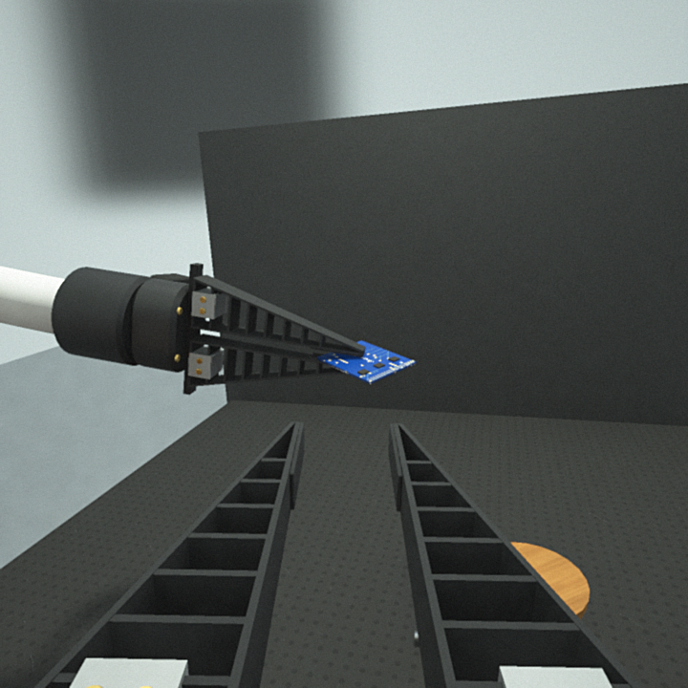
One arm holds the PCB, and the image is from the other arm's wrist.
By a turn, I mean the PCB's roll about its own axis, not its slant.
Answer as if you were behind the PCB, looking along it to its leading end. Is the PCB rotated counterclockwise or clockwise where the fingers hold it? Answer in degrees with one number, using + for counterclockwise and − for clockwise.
-12
